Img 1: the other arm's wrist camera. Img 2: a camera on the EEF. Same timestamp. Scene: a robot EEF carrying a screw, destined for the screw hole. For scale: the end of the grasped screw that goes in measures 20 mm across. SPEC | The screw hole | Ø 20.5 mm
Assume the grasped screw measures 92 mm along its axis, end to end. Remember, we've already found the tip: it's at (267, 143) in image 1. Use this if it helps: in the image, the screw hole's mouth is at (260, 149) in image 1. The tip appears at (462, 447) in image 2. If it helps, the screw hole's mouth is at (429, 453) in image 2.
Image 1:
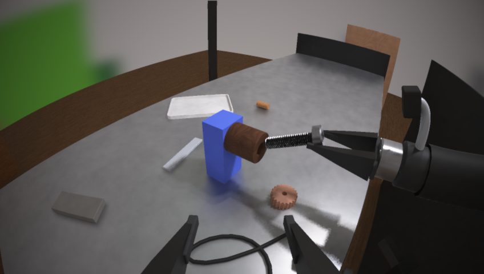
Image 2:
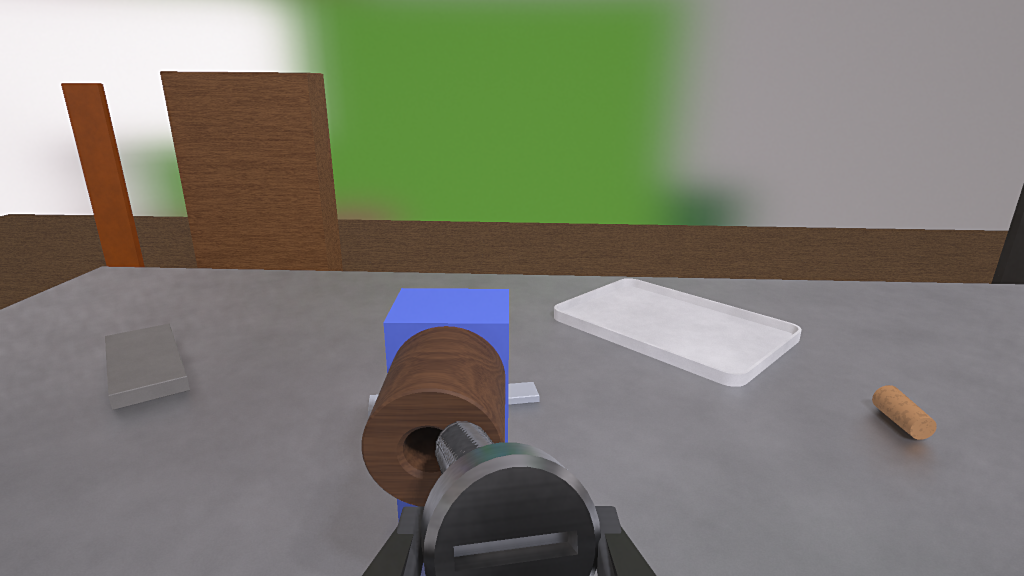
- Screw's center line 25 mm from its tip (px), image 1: (281, 141)
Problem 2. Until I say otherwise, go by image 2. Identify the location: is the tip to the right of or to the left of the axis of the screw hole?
Right
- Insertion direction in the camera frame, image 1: [-0.83, -0.33, 0.45]
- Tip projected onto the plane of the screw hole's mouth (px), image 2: (462, 440)
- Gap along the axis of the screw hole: 4.1 mm
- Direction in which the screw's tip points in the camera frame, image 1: [-0.87, 0.11, 0.48]
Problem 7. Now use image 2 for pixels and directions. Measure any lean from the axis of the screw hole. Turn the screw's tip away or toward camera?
toward
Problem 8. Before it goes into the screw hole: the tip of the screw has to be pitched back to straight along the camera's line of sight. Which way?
Toward the lens
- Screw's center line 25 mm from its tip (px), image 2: (471, 465)
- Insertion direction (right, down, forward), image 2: [0.00, -0.34, 0.94]
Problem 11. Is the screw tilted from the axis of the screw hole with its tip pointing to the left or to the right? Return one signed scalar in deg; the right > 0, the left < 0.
-7.7
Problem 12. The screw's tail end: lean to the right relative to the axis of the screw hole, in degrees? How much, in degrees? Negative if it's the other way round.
7.7
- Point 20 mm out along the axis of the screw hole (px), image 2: (421, 489)
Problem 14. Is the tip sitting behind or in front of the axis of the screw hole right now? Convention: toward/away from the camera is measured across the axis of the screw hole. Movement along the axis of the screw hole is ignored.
In front
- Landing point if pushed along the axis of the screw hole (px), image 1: (265, 142)
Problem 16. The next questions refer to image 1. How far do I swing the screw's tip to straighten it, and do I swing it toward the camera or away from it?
5.1°, toward the camera
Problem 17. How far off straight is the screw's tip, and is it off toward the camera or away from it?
5.1°, away from the camera
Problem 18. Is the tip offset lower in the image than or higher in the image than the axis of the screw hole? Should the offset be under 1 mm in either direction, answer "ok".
Higher
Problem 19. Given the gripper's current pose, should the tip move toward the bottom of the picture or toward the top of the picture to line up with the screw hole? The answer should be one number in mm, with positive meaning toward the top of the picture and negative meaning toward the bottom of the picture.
-12.4
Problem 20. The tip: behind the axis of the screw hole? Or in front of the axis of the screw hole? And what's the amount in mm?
6.4 mm behind
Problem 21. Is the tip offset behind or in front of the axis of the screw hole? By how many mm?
6.4 mm behind
